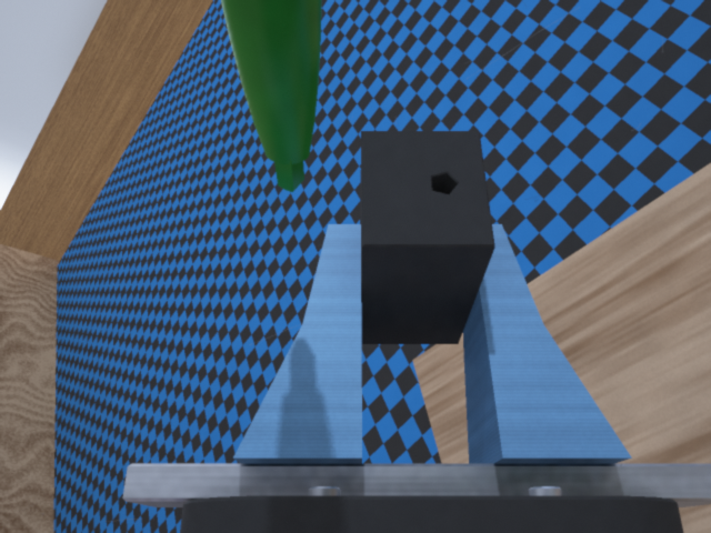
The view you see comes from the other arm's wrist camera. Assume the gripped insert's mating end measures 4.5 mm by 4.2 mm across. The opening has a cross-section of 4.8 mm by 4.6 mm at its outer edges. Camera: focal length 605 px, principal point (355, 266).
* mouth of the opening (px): (443, 183)
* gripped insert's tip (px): (291, 187)
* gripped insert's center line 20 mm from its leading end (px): (282, 108)
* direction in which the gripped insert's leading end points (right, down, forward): [-0.04, 0.42, 0.91]
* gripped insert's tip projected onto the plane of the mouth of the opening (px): (293, 205)
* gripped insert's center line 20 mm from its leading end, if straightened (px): (277, 98)
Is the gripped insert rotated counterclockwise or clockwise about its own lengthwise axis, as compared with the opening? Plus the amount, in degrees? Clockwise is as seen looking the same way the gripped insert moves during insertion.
1° clockwise
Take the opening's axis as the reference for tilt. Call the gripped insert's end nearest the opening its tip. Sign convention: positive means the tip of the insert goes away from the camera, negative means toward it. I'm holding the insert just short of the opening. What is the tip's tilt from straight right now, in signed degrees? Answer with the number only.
5
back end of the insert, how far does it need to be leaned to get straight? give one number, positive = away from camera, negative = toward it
+5°
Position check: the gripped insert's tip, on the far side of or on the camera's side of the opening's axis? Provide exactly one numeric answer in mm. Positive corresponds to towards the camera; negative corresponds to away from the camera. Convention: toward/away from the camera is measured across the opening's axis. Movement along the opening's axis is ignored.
5.9
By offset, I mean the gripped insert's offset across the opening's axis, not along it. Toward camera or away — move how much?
5.9 mm away from the camera.
